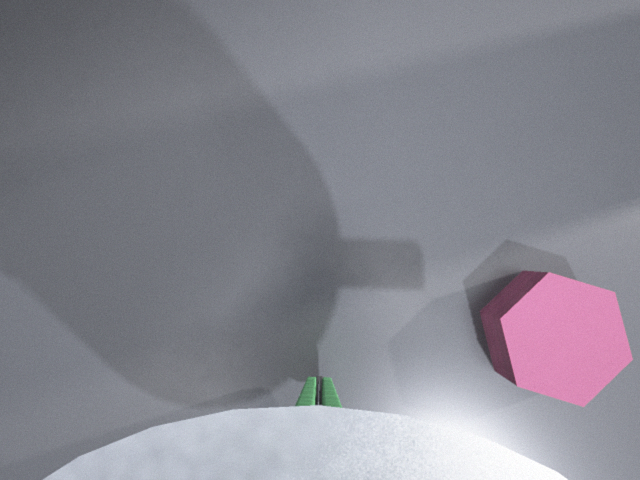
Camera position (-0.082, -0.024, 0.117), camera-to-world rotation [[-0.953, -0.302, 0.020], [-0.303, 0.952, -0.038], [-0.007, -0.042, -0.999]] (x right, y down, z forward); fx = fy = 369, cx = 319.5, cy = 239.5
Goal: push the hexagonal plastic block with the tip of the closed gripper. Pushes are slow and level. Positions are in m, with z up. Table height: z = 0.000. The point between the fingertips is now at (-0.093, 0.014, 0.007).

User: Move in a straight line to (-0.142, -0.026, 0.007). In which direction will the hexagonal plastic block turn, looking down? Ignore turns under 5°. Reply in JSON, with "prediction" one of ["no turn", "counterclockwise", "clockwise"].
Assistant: {"prediction": "clockwise"}
